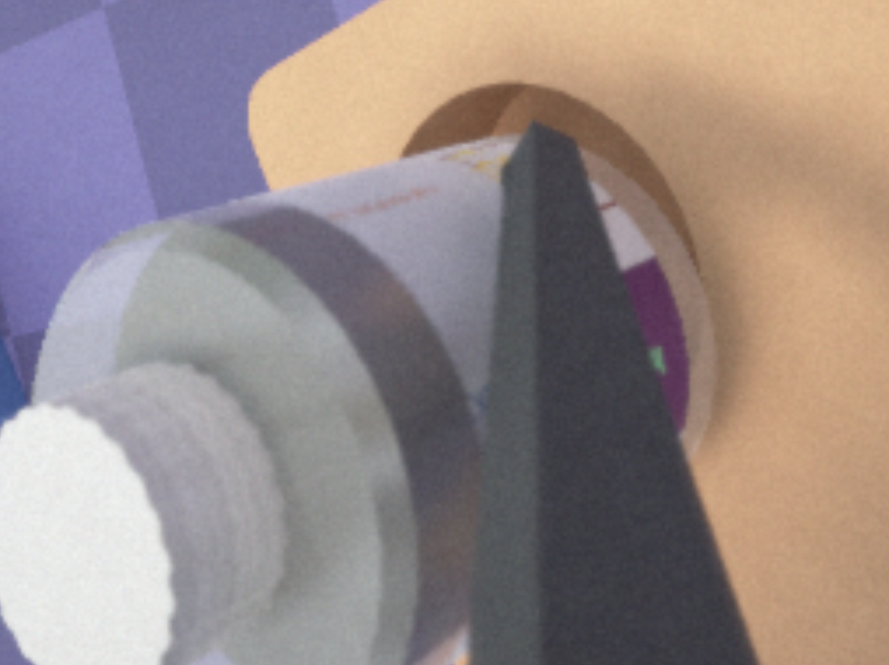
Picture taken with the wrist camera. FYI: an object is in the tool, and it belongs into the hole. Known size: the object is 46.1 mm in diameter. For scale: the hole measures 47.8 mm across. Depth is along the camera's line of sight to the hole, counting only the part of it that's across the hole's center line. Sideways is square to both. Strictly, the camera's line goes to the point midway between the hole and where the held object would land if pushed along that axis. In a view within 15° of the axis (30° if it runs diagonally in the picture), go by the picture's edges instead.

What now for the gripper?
Tilt the object's back end 2.7° away from the camera, pivoting on its leading end. Move the object 6 mm up in the image and 3 mm away from the camera. Then slide it straight in.

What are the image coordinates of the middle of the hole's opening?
(529, 269)

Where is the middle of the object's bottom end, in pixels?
(544, 322)

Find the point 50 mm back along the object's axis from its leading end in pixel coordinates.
(250, 466)

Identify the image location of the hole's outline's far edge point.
(407, 334)

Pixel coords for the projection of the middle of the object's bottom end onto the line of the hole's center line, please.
(503, 282)

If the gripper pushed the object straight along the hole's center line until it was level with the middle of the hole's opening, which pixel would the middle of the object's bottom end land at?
(569, 308)
